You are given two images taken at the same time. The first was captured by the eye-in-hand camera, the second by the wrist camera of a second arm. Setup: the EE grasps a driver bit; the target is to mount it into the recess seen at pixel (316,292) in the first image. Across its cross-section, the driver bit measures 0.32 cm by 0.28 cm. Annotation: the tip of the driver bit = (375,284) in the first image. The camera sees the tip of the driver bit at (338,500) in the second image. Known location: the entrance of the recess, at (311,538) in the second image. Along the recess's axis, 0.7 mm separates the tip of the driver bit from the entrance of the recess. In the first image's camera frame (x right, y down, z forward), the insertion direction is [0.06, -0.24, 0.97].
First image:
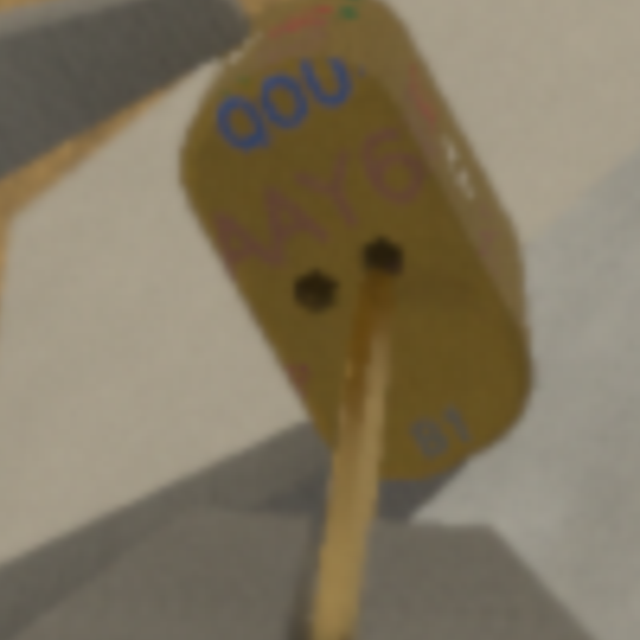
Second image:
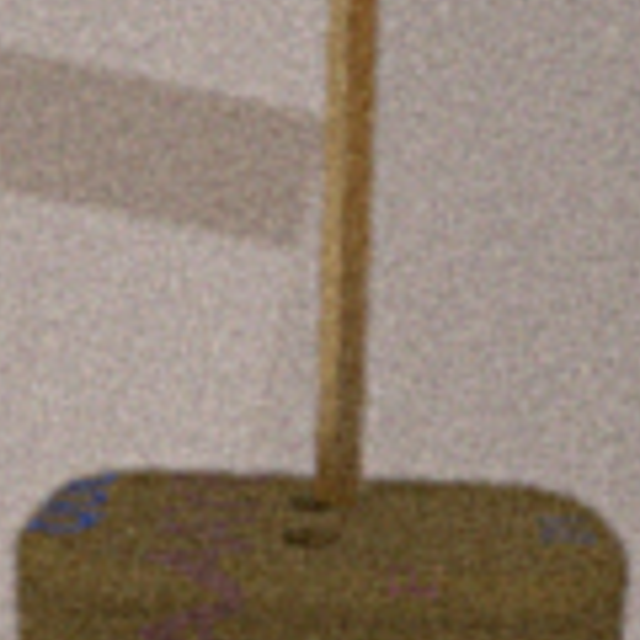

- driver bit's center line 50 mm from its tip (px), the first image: (345,554)
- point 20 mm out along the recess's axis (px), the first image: (299,380)
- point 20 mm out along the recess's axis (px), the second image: (320,204)
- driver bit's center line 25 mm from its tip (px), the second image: (351,88)
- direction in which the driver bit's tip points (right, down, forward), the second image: [-0.03, 0.94, 0.35]
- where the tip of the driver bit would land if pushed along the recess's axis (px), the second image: (338,511)
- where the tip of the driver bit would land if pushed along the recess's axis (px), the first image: (376,281)

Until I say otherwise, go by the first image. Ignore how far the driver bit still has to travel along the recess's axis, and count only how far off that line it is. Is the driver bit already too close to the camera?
Yes

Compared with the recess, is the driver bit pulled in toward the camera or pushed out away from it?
Pulled in

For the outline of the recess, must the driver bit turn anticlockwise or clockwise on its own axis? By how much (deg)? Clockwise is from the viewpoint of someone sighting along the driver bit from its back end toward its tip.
Can't tell exactly from this view: somewhere between 2° anticlockwise and 36° anticlockwise. A closer look or another angle would help.

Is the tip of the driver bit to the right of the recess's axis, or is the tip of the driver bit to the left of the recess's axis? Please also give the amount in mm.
right, 4.7 mm

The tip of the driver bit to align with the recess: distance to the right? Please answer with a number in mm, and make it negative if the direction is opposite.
-4.7

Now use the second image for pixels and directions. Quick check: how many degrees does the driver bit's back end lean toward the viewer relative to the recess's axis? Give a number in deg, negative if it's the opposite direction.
0

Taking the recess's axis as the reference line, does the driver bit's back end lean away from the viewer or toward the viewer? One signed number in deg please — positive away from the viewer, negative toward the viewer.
0

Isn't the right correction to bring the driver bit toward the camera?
Yes

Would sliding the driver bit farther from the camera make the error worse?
Yes
